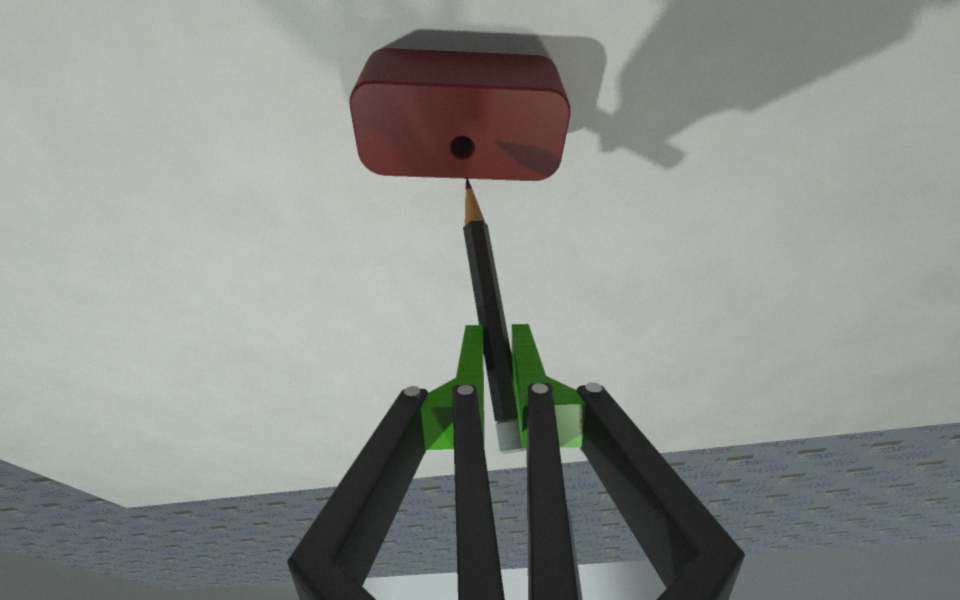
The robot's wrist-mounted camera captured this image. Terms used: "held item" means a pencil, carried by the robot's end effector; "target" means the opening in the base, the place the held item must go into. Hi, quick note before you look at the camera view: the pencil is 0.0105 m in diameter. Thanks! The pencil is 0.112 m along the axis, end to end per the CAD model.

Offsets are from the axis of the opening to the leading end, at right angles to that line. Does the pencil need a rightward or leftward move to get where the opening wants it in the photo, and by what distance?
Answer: Leftward, 2.5 mm

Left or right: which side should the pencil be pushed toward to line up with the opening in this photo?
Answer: left

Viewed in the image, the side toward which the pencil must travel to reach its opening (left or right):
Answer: Left

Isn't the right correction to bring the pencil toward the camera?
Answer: Yes

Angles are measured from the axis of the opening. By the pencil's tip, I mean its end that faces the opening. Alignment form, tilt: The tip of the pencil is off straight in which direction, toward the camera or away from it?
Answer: The tip is off straight by 25° toward the camera.

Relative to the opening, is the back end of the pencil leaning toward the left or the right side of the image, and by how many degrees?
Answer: Toward the right side, 10 degrees
